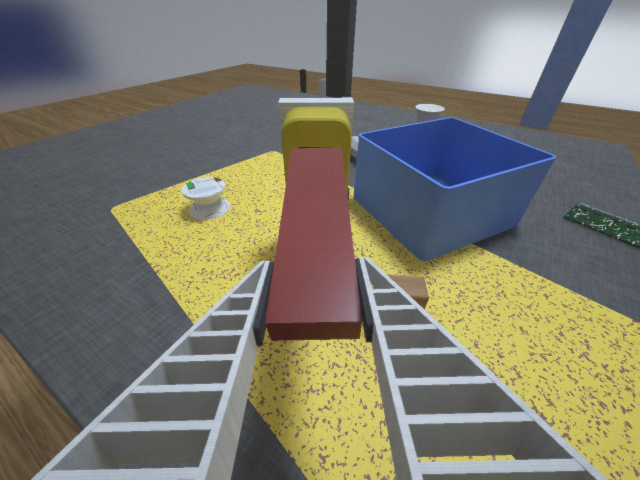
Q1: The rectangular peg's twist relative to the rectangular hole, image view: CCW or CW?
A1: CCW
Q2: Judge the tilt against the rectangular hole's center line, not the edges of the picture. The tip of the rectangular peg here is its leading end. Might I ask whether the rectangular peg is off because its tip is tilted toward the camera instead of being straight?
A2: Yes
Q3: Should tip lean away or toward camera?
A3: away
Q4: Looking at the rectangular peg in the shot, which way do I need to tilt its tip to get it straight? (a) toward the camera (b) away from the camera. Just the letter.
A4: b
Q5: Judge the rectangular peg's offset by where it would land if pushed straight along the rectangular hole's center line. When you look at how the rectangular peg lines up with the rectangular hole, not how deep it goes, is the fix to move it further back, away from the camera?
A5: Yes
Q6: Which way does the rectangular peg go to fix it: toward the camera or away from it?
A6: Away from the camera, 11.0 mm.
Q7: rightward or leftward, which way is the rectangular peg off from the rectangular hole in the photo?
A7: leftward
